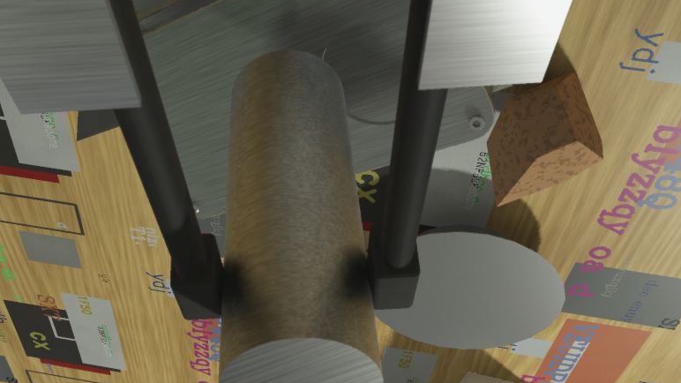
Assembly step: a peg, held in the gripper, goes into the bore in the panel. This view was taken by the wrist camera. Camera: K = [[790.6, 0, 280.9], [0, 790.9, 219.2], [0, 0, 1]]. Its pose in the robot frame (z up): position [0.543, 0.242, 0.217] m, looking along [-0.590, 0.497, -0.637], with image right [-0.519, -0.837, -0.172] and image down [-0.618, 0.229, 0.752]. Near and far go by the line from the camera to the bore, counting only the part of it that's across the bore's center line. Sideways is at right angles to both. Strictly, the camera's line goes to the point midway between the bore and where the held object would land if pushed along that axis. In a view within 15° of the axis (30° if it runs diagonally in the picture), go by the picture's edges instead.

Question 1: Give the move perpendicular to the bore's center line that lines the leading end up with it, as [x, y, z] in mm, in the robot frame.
[-6.9, -20.0, 1.8]

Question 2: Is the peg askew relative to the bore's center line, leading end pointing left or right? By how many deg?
left, 19°

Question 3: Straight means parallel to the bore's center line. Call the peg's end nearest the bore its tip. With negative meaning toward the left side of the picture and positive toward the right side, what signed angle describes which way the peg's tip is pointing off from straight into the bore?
-19°

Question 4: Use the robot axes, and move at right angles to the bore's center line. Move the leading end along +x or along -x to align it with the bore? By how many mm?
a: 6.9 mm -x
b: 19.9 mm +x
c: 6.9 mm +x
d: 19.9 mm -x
a

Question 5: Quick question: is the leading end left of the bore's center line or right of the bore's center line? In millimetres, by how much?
left, 17.8 mm

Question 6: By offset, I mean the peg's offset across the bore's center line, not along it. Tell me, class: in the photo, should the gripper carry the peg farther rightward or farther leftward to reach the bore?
It should carry it farther rightward.

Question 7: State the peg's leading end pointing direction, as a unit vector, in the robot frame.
[0.00, 0.22, -0.97]

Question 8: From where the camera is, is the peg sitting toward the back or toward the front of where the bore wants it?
back

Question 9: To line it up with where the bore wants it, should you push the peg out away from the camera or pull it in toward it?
Pull in

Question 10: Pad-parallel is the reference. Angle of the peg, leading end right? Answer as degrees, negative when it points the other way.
0

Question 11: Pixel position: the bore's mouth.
[374, 75]

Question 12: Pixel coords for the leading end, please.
[287, 99]

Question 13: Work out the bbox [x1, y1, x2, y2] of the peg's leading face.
[231, 50, 343, 143]

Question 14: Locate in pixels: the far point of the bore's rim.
[349, 117]

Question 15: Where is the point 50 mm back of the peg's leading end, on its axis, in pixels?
[293, 224]

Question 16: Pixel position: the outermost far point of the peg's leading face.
[266, 140]

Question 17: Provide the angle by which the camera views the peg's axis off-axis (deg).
34°

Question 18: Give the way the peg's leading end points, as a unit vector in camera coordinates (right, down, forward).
[-0.02, -0.68, 0.73]

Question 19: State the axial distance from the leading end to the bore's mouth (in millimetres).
14.3 mm

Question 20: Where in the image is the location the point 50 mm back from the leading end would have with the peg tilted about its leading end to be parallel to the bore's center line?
[223, 199]

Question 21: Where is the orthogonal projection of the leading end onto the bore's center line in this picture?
[363, 99]

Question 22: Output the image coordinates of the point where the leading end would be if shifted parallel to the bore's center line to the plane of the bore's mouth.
[302, 76]
